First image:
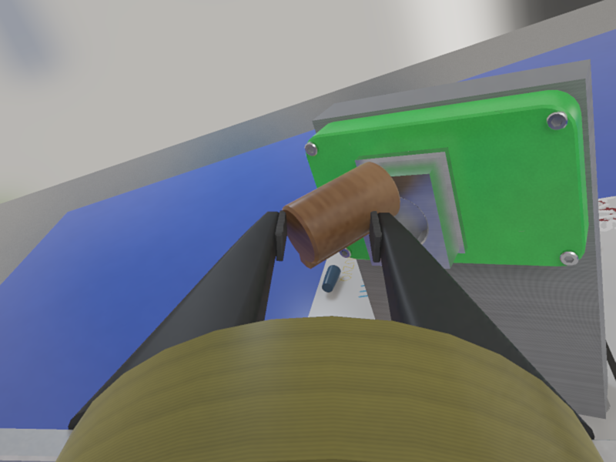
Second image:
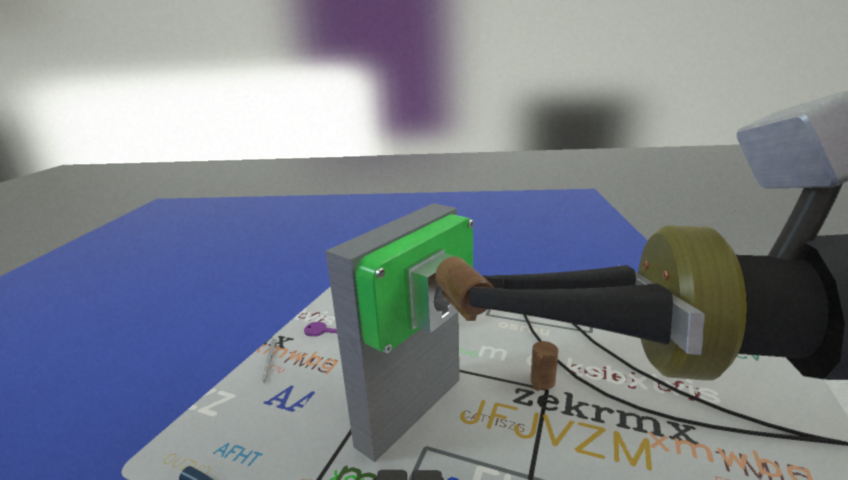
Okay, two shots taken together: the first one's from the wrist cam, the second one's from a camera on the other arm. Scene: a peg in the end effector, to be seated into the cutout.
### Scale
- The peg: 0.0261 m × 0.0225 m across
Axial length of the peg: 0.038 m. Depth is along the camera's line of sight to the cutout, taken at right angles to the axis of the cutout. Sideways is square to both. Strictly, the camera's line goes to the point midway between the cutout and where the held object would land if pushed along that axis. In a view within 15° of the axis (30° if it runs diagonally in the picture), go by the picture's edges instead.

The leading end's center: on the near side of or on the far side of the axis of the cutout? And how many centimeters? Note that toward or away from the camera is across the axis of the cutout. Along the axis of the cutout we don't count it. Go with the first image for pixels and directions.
near side, 1.31 cm
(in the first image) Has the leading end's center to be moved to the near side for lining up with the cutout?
no
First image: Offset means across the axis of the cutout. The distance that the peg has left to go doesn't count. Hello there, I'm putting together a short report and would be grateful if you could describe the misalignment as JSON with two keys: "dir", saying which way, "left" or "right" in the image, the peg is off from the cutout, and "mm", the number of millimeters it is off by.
{"dir": "left", "mm": 13.0}
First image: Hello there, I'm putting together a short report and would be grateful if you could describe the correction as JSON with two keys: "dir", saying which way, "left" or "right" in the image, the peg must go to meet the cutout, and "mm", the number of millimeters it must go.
{"dir": "right", "mm": 13.0}
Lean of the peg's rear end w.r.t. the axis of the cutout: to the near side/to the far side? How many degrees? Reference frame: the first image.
far side, 21°
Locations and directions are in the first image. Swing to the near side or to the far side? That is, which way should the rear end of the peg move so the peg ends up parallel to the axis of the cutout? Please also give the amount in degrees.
near side, 21°
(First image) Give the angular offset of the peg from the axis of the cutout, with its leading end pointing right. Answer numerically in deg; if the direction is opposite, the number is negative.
20
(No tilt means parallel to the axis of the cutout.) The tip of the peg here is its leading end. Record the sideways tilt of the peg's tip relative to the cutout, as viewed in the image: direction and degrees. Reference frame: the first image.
Right, 20°
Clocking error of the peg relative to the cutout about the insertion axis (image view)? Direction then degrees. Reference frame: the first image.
CW 17 deg
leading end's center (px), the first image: (381, 188)
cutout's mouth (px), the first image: (397, 224)
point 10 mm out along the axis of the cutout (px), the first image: (388, 237)
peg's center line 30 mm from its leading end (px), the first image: (315, 226)
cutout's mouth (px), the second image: (445, 294)
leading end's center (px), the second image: (450, 272)
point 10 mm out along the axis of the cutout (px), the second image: (457, 299)
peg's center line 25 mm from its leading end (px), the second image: (468, 289)
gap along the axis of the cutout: 0.51 cm
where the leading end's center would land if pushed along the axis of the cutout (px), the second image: (444, 270)
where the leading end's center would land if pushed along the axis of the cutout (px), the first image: (386, 182)
